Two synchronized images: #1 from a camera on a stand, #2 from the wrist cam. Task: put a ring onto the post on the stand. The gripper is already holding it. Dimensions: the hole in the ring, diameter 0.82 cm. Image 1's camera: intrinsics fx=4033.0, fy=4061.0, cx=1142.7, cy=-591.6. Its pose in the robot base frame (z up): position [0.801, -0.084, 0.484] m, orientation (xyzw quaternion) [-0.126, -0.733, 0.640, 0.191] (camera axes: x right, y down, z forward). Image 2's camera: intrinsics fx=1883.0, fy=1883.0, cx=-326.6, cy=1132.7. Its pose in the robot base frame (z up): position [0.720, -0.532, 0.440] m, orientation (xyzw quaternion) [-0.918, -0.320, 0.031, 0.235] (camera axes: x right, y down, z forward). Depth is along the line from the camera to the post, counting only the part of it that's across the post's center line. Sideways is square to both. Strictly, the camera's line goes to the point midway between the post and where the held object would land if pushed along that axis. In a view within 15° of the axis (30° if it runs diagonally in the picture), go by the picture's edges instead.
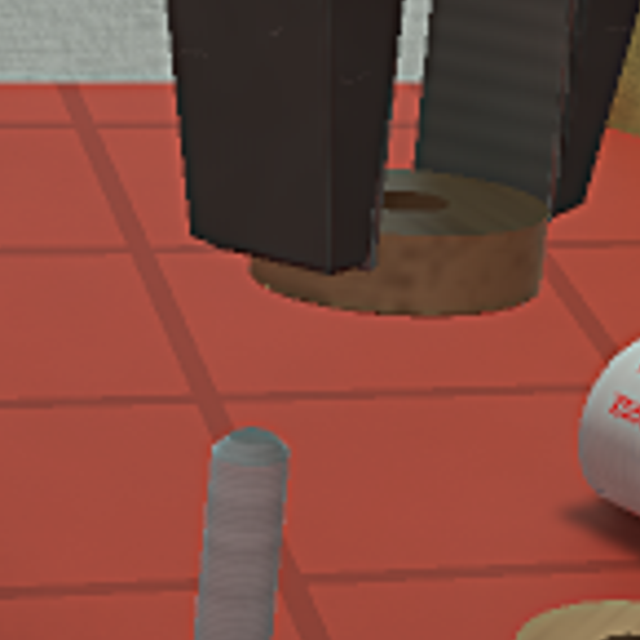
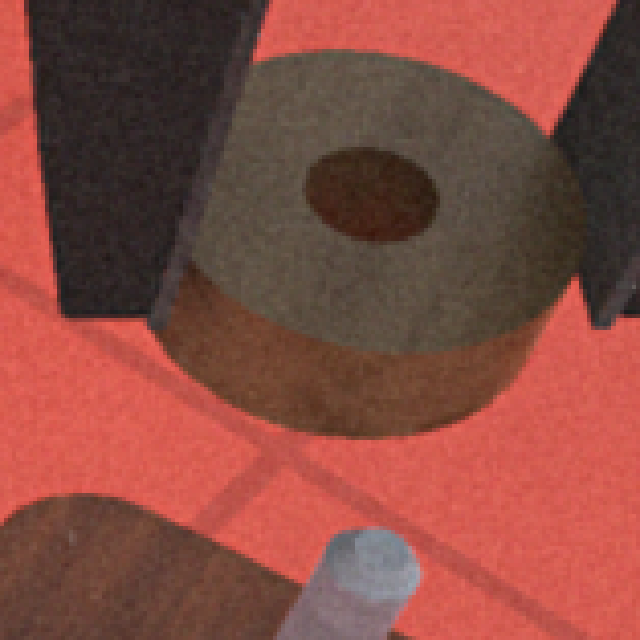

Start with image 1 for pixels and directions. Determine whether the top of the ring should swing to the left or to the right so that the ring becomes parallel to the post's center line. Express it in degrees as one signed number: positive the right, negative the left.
0

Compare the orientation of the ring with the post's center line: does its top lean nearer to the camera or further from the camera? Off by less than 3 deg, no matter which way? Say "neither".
Further

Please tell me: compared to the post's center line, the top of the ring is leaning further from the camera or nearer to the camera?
Further

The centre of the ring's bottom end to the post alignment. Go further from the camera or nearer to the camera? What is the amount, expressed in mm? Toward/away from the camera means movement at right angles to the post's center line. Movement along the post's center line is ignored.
Nearer, 2.0 mm

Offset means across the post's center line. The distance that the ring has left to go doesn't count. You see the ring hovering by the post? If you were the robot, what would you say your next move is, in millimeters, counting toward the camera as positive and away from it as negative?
+2.0 mm
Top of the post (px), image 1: [252, 435]
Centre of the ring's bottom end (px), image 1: [395, 280]
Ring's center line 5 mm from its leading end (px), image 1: [401, 224]
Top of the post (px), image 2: [382, 548]
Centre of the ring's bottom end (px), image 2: [332, 289]
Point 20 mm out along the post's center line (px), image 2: [525, 305]
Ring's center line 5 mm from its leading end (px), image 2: [359, 223]
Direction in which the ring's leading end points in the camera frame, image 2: [-0.01, 0.40, 0.91]
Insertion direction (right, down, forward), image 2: [-0.09, 0.45, 0.89]
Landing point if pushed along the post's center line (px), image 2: [251, 459]
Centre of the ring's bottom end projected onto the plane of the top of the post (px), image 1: [379, 434]
